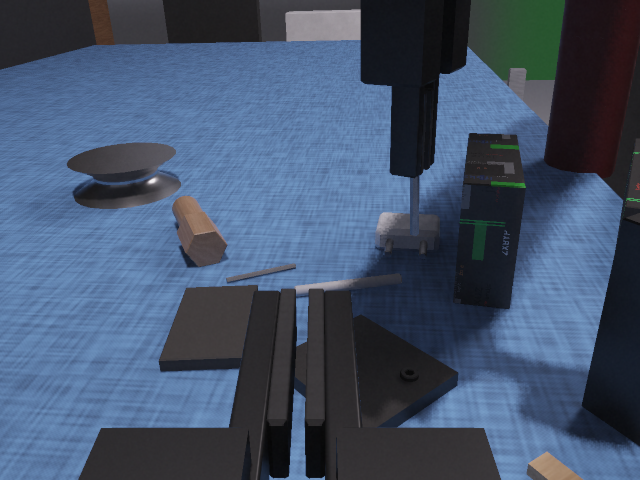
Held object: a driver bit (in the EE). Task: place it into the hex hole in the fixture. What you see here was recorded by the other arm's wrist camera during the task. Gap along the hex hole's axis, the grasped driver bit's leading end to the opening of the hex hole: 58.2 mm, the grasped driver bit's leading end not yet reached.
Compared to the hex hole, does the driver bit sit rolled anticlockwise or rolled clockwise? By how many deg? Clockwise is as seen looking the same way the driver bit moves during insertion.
Can't tell exactly from this view: somewhere between 17° clockwise and 29° anticlockwise. A closer look or another angle would help.
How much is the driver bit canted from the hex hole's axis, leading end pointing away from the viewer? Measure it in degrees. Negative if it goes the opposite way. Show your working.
If it were straight, the driver bit would be seen about 65° from end-on
It's seen about 72° from end-on
Its tail end leans 72 - 65 = 7° away from the viewer, so its leading end points toward the viewer
So: -7
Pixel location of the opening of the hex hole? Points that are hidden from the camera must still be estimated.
(409, 372)
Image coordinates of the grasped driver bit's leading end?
(414, 234)
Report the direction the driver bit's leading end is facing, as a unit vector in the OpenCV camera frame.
[0.05, 0.95, 0.32]
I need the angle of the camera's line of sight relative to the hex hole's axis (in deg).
51°
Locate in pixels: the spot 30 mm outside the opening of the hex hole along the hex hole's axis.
(412, 305)
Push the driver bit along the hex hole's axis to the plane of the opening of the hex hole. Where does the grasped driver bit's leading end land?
(408, 371)
